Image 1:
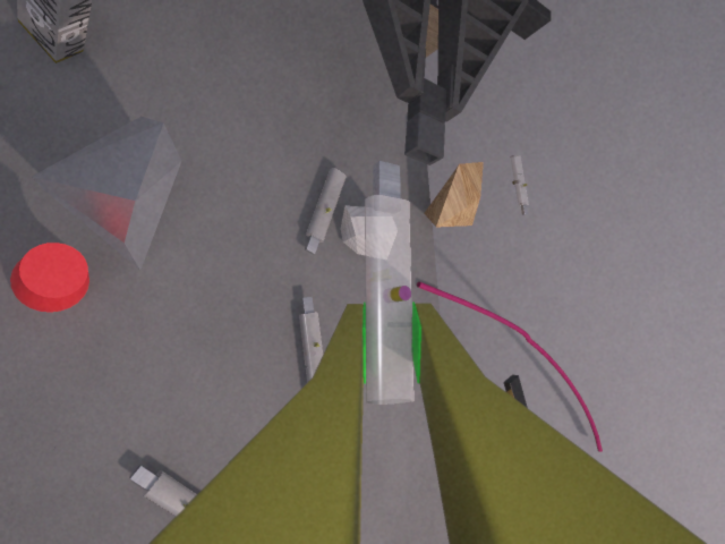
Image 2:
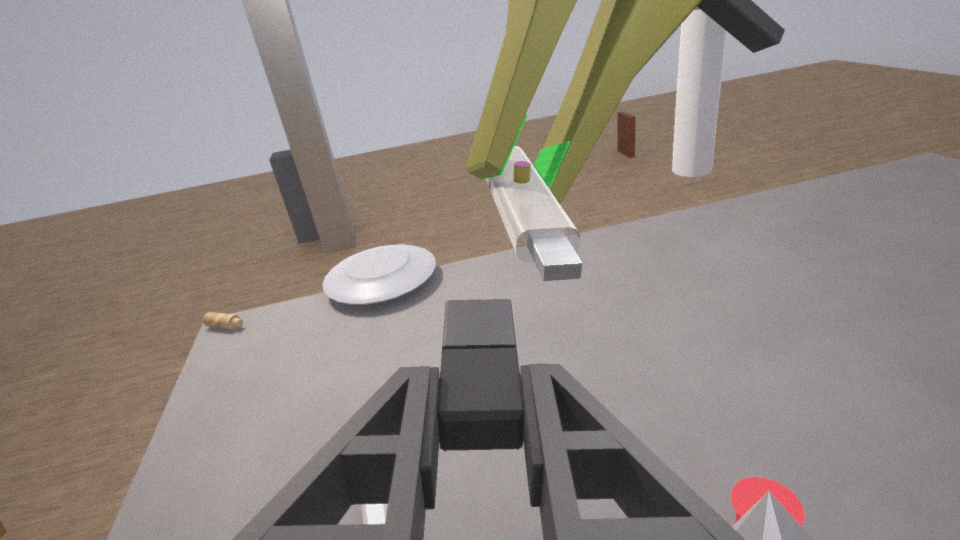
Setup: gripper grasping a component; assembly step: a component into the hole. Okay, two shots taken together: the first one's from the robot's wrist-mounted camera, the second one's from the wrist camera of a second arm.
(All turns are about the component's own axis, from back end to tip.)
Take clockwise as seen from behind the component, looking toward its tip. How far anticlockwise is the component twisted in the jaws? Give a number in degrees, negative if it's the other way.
-31

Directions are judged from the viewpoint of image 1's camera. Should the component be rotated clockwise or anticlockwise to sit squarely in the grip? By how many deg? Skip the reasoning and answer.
anticlockwise, 31 degrees

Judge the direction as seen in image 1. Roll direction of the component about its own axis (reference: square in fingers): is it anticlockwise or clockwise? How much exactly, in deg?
clockwise, 31 degrees
